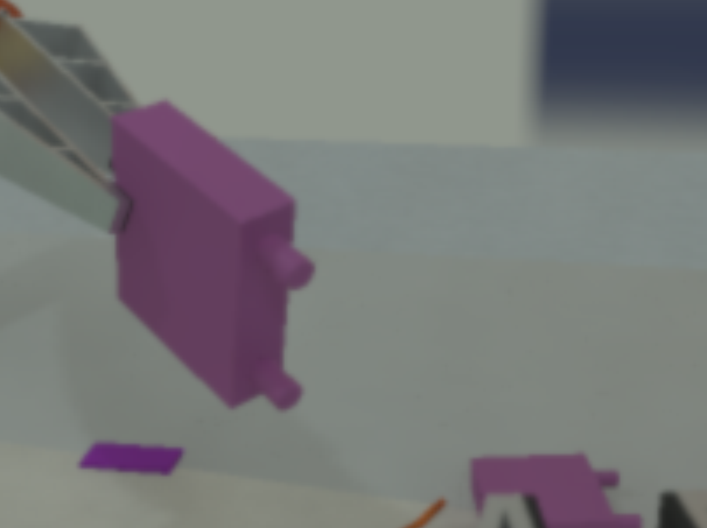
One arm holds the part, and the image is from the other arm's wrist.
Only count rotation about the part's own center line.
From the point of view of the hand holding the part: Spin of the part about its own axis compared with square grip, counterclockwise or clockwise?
clockwise
